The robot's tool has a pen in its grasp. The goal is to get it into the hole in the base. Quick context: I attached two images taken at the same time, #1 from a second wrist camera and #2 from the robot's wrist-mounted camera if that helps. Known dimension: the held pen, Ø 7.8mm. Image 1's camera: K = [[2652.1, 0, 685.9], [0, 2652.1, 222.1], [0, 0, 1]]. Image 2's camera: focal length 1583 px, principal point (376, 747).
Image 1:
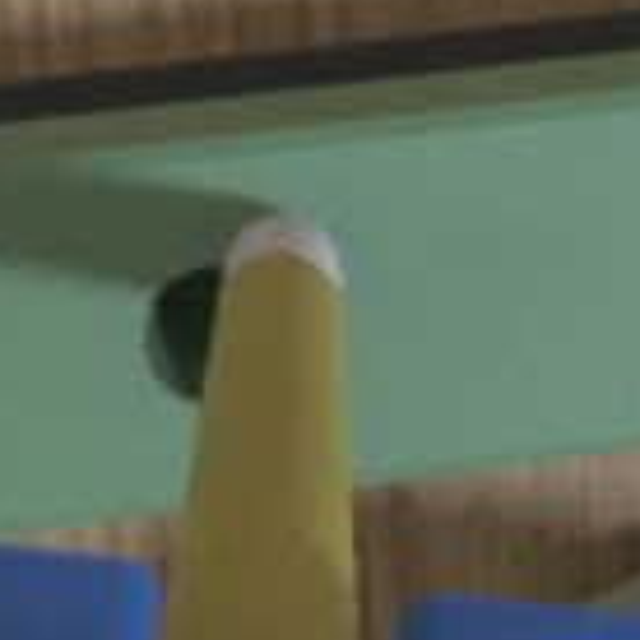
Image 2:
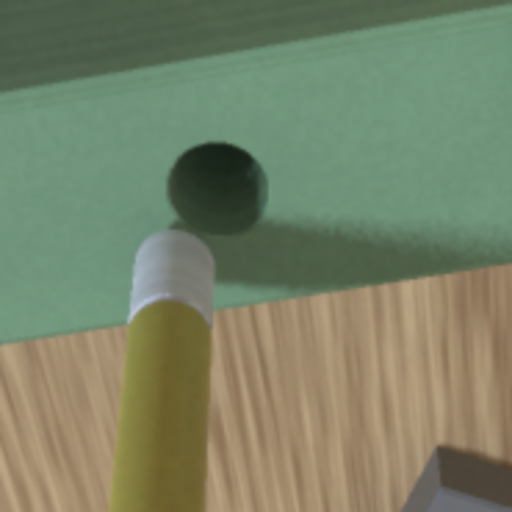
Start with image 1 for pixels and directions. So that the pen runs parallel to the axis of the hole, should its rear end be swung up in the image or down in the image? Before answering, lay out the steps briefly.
Leading end at (282, 268)
50 mm back along its center line: (271, 455)
If it were straight, that would be at (286, 420)
The difference has a component of 34.4 px down in the image
At about 19.28 px/mm, that's 34.4 / 19.28 = 1.8 mm
Its rear end leans asin(1.8 / 50) = 2° that way, so its leading end points up in the image
Answer: Up
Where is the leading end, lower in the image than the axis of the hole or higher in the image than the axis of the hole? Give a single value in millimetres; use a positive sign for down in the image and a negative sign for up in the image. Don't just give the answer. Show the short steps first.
Leading end at (282, 268), hole at (213, 337)
Gap along the axis ≈ 3.4 mm
Pushed straight in, it lands at (282, 261)
Its miss has a component of 74.3 px up in the image
Scale that way ≈ 14.0 px/mm
Offset = 74.3 / 14.0 = 5.3 mm
Answer: -5.3
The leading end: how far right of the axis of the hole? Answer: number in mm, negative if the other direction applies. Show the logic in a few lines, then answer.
Leading end at (282, 268), hole at (213, 337)
Gap along the axis ≈ 3.4 mm
Pushed straight in, it lands at (282, 261)
Its miss has a component of 70.4 px right
Scale that way ≈ 14.39 px/mm
Offset = 70.4 / 14.39 = 4.9 mm
Answer: 4.9
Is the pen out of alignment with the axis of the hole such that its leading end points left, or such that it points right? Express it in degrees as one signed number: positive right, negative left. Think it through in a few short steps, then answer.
Leading end at (282, 268)
50 mm back along its center line: (271, 455)
If it were straight, that would be at (286, 420)
The difference has a component of 15.6 px left
At about 19.93 px/mm, that's 15.6 / 19.93 = 0.8 mm
Its rear end leans asin(0.8 / 50) = 1° that way, so its leading end points right
Answer: 1
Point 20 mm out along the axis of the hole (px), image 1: (207, 394)
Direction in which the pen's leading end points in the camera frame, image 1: [-0.14, -0.17, 0.98]
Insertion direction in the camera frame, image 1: [-0.15, -0.14, 0.98]
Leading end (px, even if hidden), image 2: (175, 261)
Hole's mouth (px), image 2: (218, 191)
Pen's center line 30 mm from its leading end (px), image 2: (162, 436)
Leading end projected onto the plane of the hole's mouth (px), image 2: (176, 243)
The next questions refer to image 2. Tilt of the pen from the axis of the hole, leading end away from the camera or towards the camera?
Away
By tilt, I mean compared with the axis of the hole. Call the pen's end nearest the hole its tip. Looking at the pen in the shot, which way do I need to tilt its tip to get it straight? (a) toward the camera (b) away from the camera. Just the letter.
a
